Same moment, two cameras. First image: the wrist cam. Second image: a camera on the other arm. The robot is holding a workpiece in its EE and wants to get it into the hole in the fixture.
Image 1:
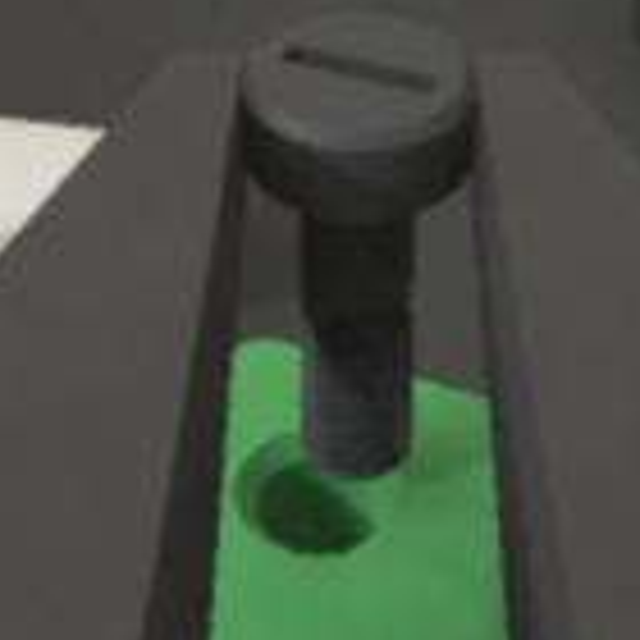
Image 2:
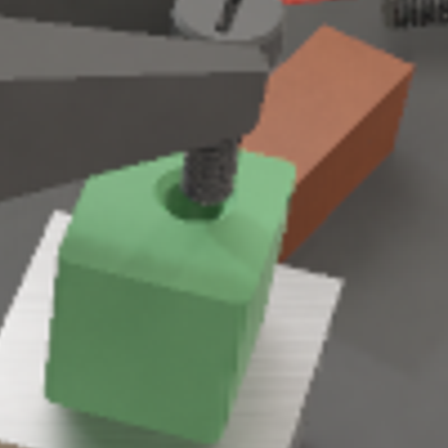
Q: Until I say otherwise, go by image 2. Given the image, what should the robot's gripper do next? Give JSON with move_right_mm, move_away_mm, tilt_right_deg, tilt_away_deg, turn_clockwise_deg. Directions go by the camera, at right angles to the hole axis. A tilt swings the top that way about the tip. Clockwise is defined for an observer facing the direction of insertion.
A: {"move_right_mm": -1.5, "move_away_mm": 2.3, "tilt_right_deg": 2, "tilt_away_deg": 1, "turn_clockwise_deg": 0}
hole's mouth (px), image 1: (320, 488)
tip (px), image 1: (356, 442)
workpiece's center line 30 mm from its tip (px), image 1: (359, 83)
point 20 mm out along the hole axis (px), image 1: (318, 254)
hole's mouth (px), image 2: (195, 194)
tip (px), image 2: (206, 188)
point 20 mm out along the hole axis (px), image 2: (214, 83)
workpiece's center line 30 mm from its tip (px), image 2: (229, 15)
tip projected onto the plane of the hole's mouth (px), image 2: (203, 205)
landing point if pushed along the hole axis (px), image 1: (356, 479)
